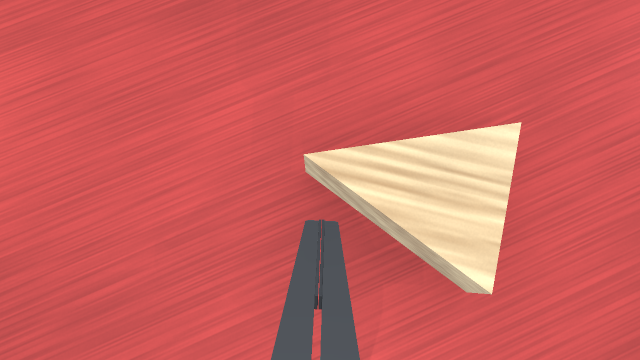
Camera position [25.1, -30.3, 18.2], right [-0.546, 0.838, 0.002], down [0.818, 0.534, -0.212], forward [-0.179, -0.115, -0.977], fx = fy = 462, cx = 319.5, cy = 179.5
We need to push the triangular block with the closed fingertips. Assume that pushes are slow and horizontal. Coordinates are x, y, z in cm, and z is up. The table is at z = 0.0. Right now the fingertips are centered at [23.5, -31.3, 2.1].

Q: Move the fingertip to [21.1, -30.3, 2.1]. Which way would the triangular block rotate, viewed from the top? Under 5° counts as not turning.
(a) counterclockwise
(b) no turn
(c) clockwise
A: c

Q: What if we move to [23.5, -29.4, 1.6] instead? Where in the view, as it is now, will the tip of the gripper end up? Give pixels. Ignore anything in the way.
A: [364, 254]
